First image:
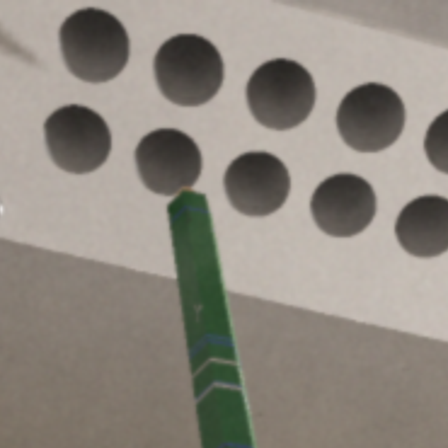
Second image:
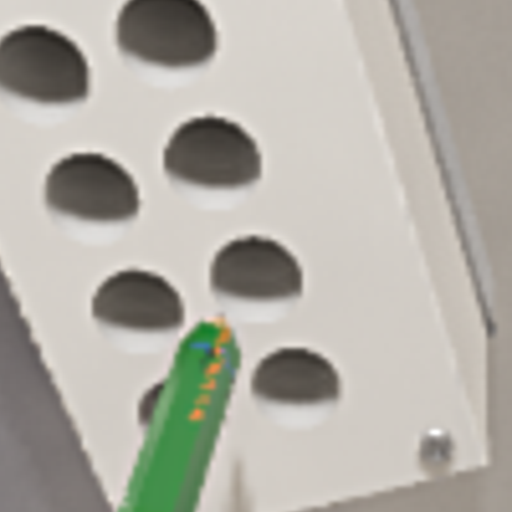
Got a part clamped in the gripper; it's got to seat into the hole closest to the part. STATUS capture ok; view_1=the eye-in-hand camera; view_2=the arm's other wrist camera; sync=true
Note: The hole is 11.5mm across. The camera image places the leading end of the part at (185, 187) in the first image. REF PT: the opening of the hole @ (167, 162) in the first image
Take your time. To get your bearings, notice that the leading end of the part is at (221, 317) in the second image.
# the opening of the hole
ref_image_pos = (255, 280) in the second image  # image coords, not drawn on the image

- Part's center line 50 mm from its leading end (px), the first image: (211, 344)
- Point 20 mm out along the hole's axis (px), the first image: (165, 215)
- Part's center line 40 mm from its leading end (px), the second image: (166, 482)
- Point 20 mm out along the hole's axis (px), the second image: (242, 361)
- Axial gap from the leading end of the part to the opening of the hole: 13.0 mm
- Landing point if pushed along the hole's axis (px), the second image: (231, 266)
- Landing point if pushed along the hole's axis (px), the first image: (185, 153)
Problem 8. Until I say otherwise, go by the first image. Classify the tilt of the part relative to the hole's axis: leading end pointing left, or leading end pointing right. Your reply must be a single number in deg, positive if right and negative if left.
-5
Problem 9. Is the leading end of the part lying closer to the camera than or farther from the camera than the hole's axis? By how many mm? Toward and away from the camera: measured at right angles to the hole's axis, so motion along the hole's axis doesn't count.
Closer, 1.7 mm
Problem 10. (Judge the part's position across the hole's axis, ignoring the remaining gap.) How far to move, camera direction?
1.7 mm away from the camera.
